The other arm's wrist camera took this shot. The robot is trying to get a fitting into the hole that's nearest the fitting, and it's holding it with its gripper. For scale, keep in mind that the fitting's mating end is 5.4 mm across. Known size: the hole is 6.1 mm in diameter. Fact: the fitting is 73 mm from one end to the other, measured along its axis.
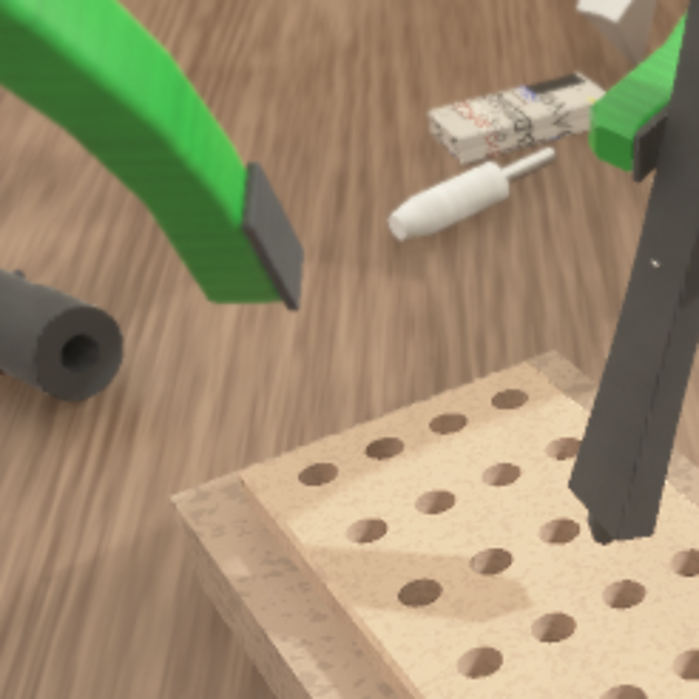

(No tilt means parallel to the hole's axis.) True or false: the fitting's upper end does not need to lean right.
true
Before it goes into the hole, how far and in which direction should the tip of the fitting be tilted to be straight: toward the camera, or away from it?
2° away from the camera
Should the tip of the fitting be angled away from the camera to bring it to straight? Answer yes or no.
yes
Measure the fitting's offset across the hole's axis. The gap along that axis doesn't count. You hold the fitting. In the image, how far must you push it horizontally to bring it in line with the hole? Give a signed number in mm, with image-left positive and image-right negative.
-1.9 mm
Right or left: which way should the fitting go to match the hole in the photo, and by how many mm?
Right, 1.9 mm
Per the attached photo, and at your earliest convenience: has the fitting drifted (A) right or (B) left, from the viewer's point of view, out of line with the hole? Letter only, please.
B
